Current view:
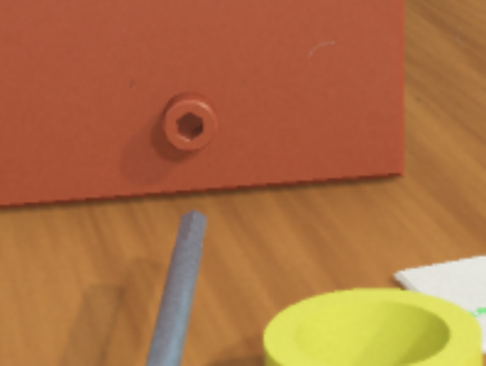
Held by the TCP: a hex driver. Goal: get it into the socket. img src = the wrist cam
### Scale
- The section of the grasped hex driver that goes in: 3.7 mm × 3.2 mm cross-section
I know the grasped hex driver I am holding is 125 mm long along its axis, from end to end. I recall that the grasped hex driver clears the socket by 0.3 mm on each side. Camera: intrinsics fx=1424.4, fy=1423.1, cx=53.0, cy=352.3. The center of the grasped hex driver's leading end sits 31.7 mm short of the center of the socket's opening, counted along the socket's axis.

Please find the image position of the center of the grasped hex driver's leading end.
(193, 222)

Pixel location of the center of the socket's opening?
(189, 127)

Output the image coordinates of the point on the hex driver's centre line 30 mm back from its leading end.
(172, 323)

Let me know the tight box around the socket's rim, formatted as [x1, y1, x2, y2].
[176, 113, 202, 140]

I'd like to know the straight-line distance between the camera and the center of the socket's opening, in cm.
21.8 cm

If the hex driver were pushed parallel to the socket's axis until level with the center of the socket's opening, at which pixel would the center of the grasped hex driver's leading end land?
(191, 142)

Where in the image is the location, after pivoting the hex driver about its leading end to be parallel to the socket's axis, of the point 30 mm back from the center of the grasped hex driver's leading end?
(197, 322)

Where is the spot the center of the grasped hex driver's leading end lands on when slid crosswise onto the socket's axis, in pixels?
(192, 204)

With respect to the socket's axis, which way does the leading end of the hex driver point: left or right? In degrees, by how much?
Right, 5°

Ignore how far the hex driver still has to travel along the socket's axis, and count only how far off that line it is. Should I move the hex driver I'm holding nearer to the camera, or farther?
I should move it nearer.

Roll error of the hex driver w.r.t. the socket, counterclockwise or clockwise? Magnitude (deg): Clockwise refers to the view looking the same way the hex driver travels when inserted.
Clockwise, 7°

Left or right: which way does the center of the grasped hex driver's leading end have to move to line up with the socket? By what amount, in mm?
Left, 0.2 mm
